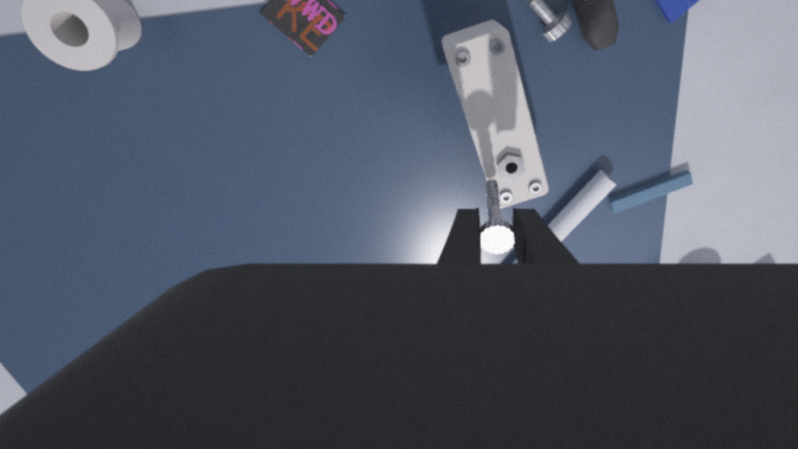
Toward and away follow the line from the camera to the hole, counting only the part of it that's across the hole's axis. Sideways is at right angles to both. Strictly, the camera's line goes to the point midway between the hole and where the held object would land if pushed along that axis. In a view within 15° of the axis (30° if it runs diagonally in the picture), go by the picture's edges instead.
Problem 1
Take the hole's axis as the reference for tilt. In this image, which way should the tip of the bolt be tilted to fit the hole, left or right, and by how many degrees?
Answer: Left, 7.1 degrees
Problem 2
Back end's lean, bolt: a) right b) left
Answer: b
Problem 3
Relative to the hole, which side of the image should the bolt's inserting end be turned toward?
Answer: Left
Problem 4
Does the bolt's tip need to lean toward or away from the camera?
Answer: It needs to lean away from the camera.
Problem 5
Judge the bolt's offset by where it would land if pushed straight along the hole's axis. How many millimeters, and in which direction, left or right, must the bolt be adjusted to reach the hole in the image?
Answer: 10 mm, right
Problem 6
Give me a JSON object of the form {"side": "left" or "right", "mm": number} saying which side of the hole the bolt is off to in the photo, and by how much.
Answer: {"side": "left", "mm": 10}
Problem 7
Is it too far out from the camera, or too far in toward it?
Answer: Too far out from the camera, 3 mm.
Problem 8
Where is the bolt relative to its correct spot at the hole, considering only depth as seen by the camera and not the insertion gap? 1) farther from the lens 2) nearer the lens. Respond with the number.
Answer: 1
